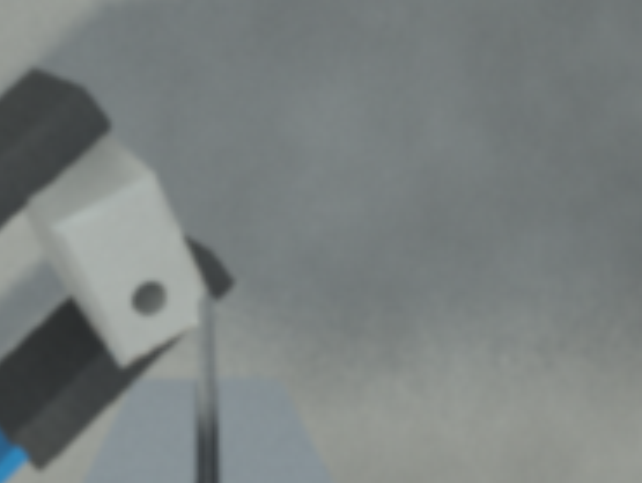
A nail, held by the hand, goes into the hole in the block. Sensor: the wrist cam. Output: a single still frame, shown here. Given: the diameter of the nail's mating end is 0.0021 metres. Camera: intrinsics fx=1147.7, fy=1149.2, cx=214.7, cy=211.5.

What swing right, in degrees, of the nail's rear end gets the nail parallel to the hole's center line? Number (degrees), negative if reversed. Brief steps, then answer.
Tip at x=206, y=292
30 mm back along its center line: x=207, y=399
If it were straight, that would be at x=306, y=395
The difference has a component of 94.0 px left
At about 9.12 px/mm, that's 94.0 / 9.12 = 10.3 mm
Its rear end leans asin(10.3 / 30) = 20° that way, so its tip points right
Answer: 20
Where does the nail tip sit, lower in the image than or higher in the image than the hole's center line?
Higher
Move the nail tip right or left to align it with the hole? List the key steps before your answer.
Tip at x=206, y=292, hole at x=149, y=298
Gap along the axis ≈ 2.5 mm
Pushed straight in, it lands at x=200, y=286
Its miss has a component of 51.2 px right
Scale that way ≈ 7.48 px/mm
Offset = 51.2 / 7.48 = 6.8 mm
Answer: Left
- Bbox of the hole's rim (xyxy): [131, 281, 167, 316]
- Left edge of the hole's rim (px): x=131, y=301
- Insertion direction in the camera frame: [-0.35, -0.29, 0.89]
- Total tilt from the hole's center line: 20 deg
